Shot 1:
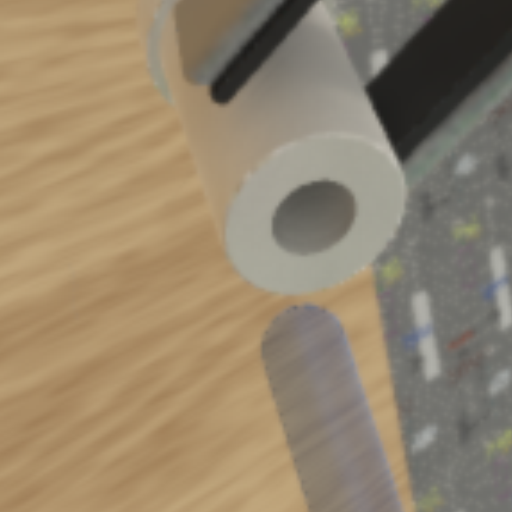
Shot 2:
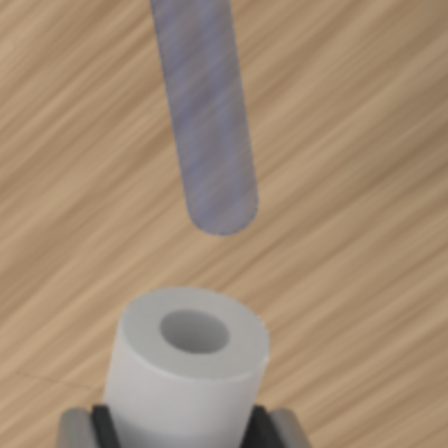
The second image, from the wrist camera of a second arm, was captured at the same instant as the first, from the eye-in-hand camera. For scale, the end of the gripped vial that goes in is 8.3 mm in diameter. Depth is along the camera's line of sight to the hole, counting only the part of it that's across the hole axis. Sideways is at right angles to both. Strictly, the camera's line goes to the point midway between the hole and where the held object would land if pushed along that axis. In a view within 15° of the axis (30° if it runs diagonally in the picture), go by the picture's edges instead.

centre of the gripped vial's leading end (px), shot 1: [292, 313]
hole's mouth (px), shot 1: [313, 218]
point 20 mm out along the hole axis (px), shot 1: [358, 329]
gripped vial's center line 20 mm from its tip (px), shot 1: [346, 480]
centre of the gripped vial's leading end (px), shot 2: [226, 231]
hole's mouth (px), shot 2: [194, 331]
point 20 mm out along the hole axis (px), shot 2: [227, 209]
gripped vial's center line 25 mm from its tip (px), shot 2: [196, 45]
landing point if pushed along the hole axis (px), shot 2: [205, 308]
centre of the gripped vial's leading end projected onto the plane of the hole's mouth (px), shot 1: [266, 242]
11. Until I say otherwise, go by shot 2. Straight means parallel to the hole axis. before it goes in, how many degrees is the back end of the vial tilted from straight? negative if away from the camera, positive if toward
-5.8°
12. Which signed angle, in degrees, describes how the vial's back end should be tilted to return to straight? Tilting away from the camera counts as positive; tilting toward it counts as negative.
-5.8°
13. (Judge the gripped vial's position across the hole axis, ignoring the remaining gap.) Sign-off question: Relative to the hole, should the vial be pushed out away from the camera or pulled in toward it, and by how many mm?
In toward the camera, 5.2 mm
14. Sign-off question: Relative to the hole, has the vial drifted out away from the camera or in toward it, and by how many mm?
Out away from the camera, 5.2 mm
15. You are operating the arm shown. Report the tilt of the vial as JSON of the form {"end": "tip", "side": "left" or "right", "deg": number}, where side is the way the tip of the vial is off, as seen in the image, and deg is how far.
{"end": "tip", "side": "right", "deg": 19.9}
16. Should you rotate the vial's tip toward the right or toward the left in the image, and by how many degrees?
Toward the left, 19.9°
